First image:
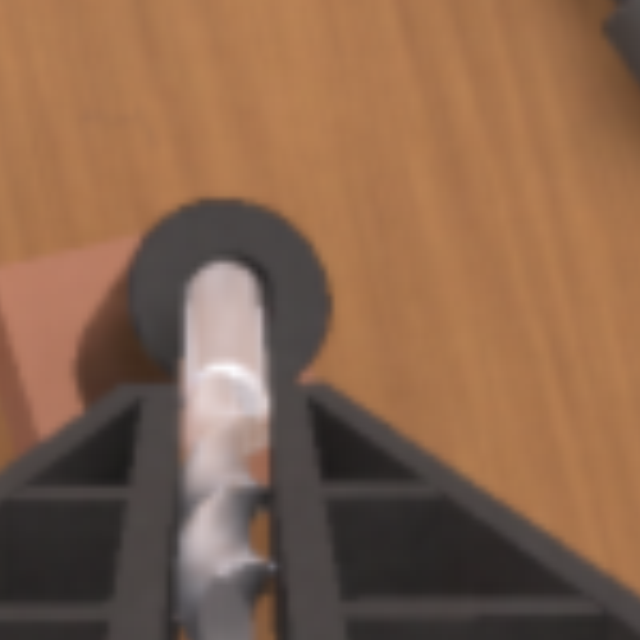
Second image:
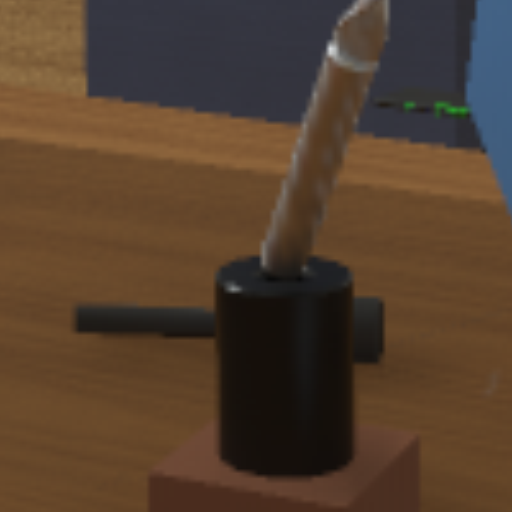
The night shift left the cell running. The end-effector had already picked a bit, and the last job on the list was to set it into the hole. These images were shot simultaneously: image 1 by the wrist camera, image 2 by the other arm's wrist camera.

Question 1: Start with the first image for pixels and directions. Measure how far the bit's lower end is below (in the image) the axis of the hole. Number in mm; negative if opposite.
1

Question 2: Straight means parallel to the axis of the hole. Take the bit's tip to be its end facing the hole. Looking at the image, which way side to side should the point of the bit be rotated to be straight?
Left

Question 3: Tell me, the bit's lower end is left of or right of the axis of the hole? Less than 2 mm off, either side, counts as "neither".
neither

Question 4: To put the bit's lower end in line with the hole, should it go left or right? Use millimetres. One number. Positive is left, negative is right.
-1

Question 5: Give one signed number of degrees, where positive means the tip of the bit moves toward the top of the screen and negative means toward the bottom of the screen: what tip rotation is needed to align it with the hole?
-29

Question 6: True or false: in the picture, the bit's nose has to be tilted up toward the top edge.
False
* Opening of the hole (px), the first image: (231, 295)
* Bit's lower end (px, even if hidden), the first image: (223, 296)
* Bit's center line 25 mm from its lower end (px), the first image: (224, 375)
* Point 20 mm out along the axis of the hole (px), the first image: (300, 212)
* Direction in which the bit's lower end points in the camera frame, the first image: [-0.03, -0.21, 0.98]
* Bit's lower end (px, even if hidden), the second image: (282, 264)
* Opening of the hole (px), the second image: (283, 272)
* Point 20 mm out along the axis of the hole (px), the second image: (281, 107)
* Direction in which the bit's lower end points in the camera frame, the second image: [-0.15, 0.74, 0.65]
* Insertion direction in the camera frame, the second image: [0.04, 0.98, 0.19]
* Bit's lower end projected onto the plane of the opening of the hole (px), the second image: (282, 275)
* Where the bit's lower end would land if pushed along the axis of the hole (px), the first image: (219, 301)

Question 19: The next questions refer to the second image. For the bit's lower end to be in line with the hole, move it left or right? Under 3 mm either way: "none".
none

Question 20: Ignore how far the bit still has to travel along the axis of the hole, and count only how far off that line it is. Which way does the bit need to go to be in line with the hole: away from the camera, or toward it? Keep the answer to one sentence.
It needs to go away from the camera.

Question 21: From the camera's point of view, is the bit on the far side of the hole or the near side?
The near side
